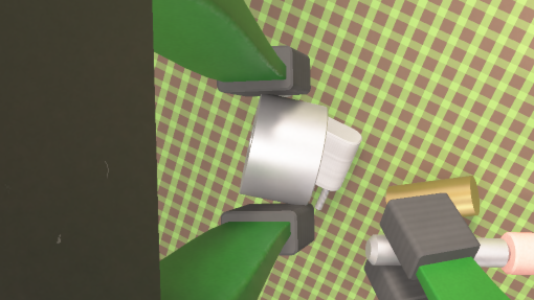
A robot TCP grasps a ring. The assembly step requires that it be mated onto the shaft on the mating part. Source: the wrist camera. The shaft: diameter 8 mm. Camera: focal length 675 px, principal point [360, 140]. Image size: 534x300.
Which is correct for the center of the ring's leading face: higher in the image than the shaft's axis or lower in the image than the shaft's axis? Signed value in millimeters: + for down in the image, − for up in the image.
-23.5

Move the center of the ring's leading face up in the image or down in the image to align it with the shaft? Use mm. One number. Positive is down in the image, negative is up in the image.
23.5

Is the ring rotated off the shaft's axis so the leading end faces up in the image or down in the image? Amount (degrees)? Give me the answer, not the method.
down, 9°

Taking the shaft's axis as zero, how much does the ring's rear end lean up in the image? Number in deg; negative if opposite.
9

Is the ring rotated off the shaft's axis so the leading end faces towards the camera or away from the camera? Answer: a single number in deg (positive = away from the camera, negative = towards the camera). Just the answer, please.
-4

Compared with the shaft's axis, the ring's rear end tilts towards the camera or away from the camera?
away
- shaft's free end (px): [368, 249]
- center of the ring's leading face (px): [315, 156]
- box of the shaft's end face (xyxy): [365, 239, 371, 259]
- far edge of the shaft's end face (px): [365, 248]
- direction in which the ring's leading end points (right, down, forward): [0.96, 0.21, 0.18]

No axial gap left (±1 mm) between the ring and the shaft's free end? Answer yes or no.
no
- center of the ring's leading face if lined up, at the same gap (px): [309, 248]
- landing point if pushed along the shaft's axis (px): [373, 160]
